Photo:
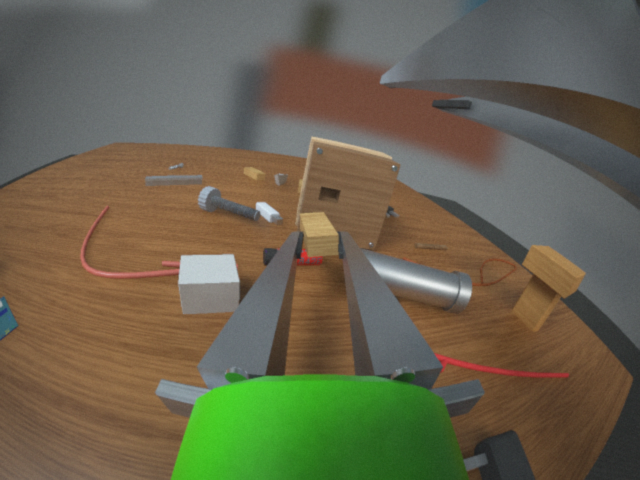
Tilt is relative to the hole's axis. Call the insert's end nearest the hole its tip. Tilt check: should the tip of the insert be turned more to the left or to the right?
right
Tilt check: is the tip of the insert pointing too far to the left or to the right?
left
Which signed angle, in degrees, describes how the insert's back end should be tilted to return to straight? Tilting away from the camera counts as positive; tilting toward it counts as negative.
+4°
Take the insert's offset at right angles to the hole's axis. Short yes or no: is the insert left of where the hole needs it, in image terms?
Yes
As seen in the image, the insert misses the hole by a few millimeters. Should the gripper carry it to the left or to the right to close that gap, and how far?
To the right, 18.3 mm
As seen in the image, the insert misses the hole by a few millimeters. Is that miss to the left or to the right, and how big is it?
To the left, 18.3 mm
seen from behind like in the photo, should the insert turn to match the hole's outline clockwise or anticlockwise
clockwise
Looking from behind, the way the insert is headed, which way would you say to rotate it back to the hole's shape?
Clockwise.
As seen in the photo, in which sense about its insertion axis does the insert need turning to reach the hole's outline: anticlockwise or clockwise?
clockwise
